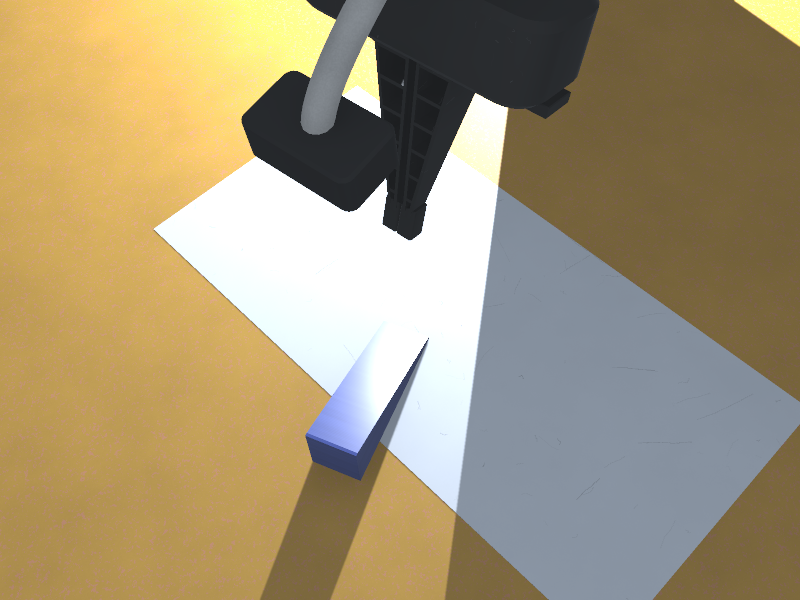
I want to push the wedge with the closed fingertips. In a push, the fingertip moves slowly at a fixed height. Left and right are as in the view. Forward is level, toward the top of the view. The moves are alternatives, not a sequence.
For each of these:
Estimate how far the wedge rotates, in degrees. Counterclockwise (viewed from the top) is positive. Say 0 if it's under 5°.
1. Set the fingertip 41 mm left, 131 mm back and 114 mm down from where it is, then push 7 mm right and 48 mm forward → 0
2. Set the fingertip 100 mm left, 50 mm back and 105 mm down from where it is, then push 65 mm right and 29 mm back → 31
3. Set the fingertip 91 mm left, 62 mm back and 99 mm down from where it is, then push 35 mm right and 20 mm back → 13
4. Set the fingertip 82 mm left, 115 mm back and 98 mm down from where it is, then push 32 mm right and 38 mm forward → 0
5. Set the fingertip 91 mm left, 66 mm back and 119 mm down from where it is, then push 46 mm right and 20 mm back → 24
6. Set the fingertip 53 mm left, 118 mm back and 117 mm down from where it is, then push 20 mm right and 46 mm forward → 0
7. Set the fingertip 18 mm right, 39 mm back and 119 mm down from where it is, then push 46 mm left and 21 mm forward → 39
